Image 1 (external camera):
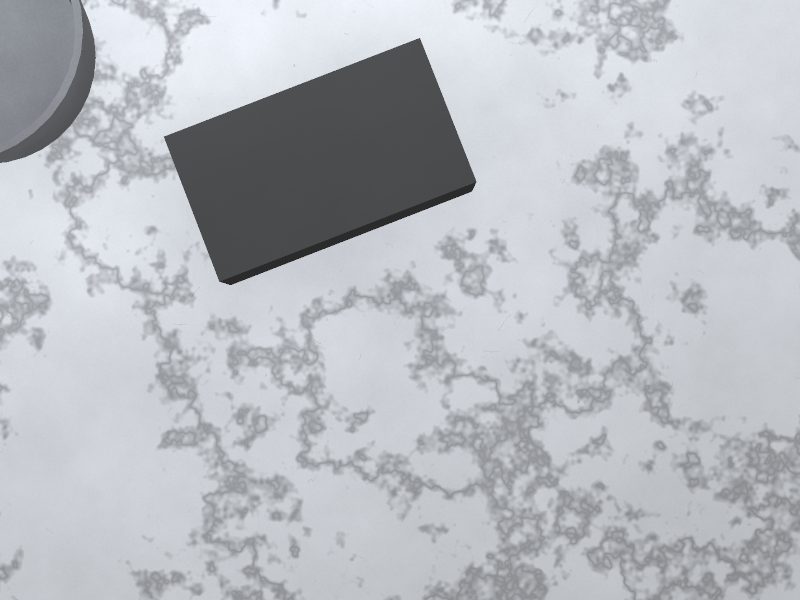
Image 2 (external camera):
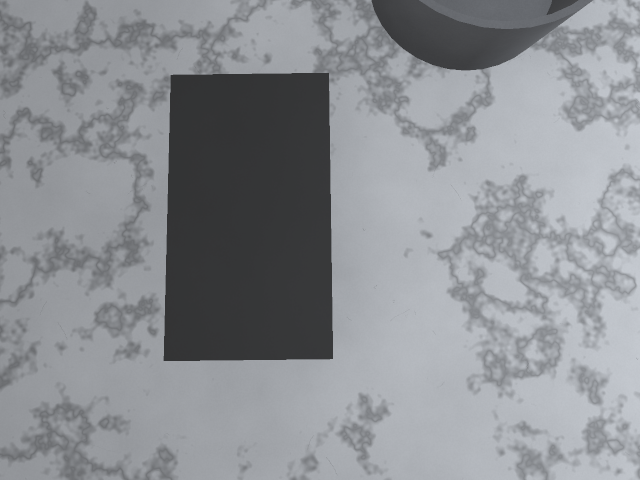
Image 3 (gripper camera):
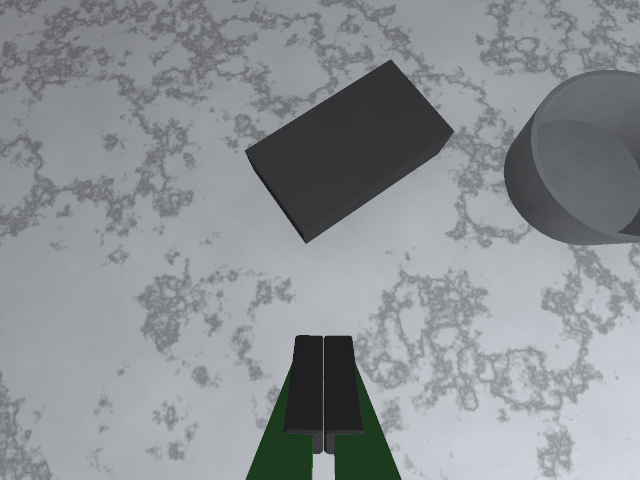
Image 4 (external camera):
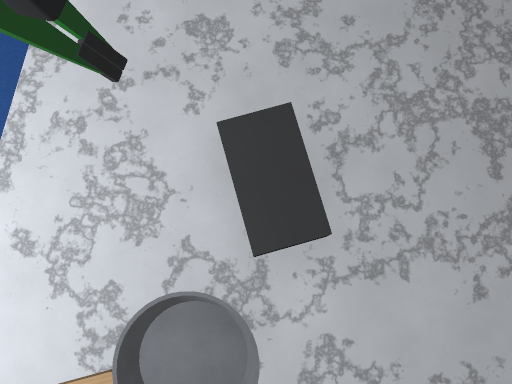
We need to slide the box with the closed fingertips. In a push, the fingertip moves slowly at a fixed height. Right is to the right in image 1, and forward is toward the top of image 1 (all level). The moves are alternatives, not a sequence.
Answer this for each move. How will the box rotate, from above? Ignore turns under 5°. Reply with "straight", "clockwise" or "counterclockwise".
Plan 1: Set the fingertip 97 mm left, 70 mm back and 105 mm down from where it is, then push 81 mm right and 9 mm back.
clockwise
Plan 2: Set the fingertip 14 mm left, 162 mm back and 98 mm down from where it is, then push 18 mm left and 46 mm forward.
counterclockwise
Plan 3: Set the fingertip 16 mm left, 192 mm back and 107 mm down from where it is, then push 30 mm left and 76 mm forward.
straight
